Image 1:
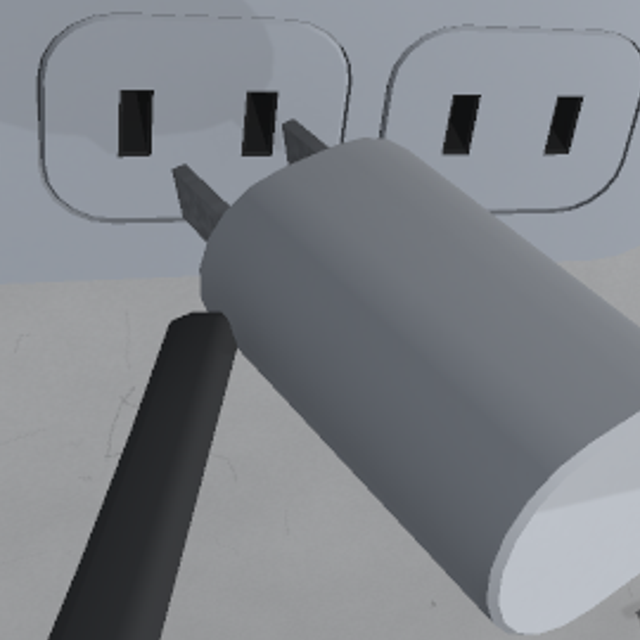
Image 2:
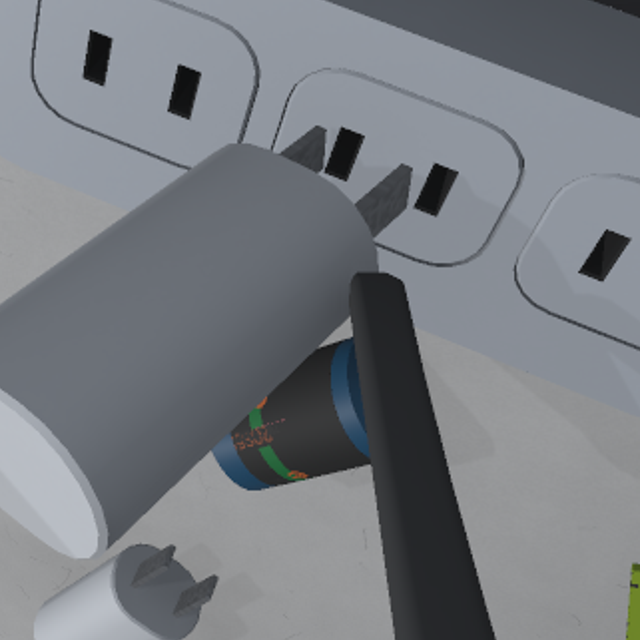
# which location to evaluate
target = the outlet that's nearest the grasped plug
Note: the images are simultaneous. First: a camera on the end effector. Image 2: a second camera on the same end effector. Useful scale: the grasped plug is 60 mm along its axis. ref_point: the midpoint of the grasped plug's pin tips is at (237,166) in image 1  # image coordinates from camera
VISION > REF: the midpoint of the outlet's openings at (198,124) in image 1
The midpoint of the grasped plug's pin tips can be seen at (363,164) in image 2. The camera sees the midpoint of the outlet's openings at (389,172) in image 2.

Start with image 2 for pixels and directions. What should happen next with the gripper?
Swing the grasped plug's back end 21° to the right and 4° nearer to the camera, pivoting on its tip. Roll it 13° clockwise, as seen from its back end. Shift the grasped plug 4 mm to the right and 3 mm further from the camera. Then push it straight in.
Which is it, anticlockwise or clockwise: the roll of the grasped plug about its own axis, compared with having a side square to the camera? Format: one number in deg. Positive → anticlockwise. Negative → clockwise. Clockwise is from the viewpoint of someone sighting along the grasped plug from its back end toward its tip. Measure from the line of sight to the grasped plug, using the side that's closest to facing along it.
34
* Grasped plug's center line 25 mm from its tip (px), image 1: (370,286)
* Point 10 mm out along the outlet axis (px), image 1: (211,177)
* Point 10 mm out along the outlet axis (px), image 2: (373,218)
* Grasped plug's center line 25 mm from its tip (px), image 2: (239,267)
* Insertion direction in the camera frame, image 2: [0.32, -0.60, 0.73]
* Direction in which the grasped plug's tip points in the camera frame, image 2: [0.64, -0.49, 0.59]
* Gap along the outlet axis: 4 mm
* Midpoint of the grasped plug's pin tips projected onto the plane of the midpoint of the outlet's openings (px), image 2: (369,147)
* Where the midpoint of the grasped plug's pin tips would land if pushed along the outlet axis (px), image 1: (231,145)
